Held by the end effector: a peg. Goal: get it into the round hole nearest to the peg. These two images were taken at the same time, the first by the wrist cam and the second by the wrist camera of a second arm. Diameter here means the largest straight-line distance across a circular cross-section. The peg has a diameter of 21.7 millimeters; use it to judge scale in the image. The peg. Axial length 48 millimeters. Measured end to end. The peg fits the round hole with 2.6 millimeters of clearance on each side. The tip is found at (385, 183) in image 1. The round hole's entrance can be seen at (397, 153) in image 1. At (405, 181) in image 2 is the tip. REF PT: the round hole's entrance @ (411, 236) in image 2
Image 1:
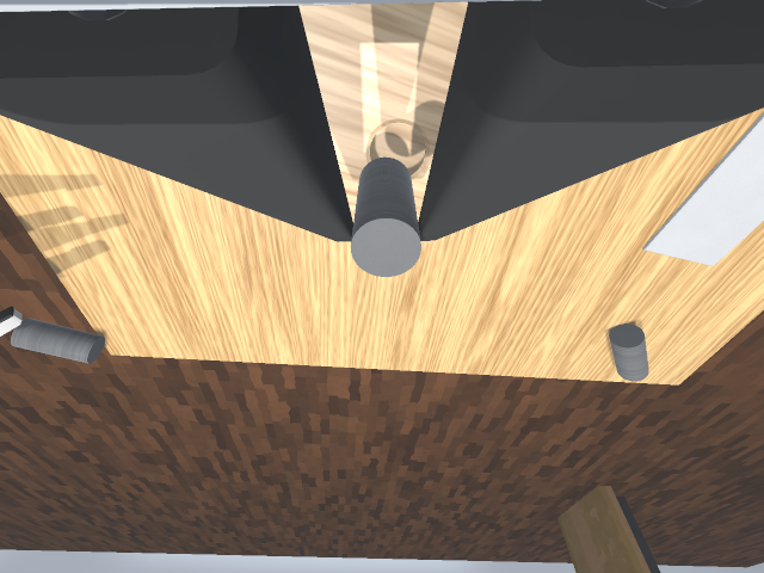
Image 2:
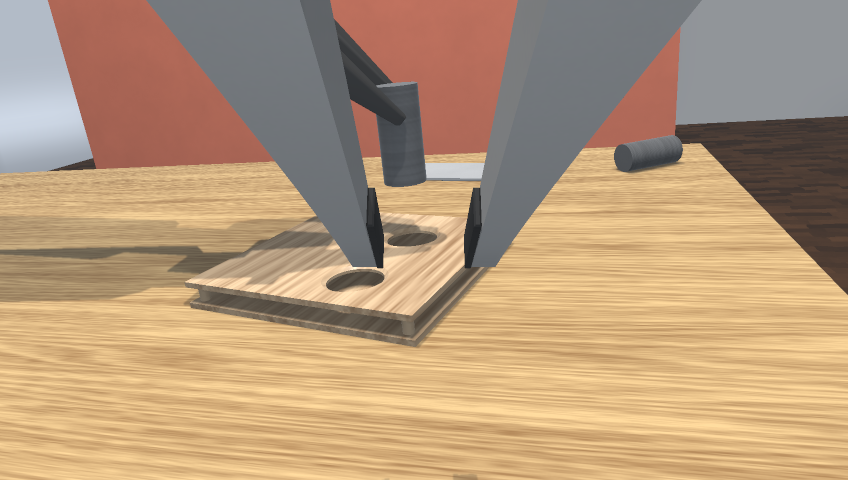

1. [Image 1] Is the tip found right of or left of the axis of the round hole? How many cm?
left, 0.62 cm

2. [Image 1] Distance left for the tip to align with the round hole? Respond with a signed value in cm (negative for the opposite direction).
-0.62

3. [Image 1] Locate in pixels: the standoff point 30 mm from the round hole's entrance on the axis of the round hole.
(400, 179)

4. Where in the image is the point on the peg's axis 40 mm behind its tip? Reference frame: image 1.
(385, 235)

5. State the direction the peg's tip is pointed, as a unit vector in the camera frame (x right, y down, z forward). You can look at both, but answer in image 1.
[0.00, -0.65, 0.76]

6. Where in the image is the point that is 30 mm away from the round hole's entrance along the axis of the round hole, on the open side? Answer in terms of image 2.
(406, 182)

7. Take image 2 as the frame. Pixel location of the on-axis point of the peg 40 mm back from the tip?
(396, 101)

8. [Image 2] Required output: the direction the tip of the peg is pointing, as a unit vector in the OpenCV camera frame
[0.09, 0.94, 0.33]

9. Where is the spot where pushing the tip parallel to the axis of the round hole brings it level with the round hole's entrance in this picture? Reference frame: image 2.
(411, 240)

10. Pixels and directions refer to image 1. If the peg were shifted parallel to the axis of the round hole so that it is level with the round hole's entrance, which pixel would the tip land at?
(384, 155)
